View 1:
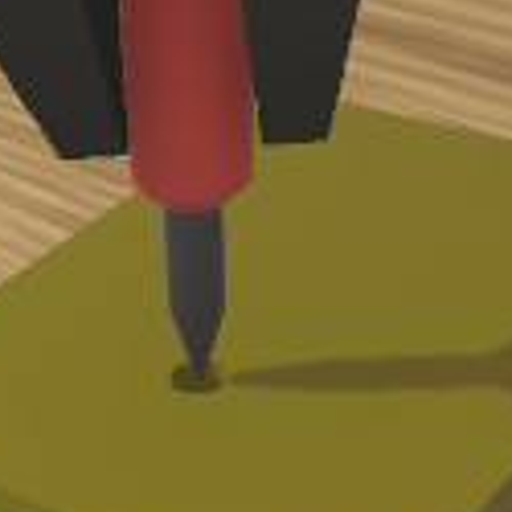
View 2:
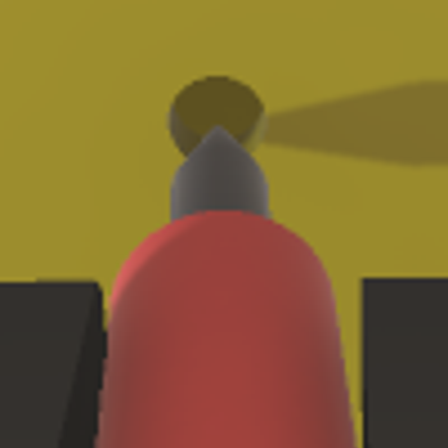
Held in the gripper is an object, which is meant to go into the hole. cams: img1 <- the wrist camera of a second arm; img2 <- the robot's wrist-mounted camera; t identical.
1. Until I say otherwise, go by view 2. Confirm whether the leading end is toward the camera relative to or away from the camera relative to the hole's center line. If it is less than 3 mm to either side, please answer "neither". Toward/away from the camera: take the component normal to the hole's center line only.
neither
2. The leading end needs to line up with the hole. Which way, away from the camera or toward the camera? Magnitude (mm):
toward, 1 mm
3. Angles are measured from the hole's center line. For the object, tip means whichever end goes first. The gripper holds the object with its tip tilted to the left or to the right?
The tip is tilted to the left.
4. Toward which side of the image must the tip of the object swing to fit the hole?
Right
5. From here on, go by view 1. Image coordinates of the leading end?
(199, 378)
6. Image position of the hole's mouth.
(200, 376)
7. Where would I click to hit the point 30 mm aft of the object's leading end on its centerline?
(188, 77)
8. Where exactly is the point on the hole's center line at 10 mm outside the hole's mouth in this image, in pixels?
(192, 283)
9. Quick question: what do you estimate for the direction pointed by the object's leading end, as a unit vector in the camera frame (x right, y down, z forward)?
[0.05, 0.83, 0.55]
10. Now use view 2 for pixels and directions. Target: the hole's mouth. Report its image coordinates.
(217, 121)
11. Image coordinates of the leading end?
(218, 132)
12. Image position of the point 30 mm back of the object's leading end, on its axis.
(225, 419)
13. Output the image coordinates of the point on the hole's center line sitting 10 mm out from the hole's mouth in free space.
(212, 197)
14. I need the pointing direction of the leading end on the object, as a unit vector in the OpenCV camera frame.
[-0.04, -0.26, 0.96]
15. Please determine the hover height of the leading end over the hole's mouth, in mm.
0 mm
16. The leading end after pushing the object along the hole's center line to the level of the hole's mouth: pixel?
(218, 131)
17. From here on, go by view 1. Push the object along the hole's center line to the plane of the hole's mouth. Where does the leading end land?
(200, 379)
